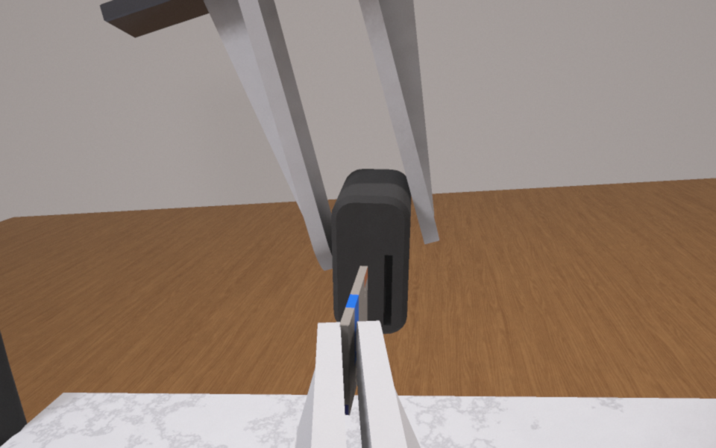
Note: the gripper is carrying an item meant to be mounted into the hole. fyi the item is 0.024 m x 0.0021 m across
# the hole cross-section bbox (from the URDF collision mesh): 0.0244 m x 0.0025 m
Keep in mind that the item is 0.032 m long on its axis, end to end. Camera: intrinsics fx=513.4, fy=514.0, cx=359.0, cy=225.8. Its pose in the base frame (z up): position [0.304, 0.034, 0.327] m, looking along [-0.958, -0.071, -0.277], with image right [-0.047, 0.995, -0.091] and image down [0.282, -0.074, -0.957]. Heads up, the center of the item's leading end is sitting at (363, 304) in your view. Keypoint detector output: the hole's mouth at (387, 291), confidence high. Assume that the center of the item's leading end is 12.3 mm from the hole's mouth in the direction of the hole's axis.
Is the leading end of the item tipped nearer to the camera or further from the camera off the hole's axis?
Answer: further

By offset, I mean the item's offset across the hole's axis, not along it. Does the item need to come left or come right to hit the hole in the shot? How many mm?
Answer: Right, 6.4 mm

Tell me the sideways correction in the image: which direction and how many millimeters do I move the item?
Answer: Right, 6.4 mm

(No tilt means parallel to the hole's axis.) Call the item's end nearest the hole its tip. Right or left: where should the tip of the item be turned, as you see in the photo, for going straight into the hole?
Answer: left

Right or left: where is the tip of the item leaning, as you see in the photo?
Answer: right

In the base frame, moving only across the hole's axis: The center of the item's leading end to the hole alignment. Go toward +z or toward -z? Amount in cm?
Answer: 0.28 cm -z

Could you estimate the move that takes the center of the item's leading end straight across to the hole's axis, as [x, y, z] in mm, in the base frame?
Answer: [0.1, 6.0, -2.8]

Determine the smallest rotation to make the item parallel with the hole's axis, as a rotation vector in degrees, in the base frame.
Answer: [0, 3, 2]

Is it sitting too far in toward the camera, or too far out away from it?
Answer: Too far in toward the camera

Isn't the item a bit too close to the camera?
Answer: Yes

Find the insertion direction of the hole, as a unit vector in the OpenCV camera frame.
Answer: [0.10, -0.37, 0.92]

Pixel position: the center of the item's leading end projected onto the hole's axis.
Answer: (385, 312)

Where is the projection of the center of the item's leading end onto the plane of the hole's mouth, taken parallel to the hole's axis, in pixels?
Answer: (367, 284)

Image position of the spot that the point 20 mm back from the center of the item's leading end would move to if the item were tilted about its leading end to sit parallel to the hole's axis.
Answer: (356, 346)

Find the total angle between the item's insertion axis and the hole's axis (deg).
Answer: 3
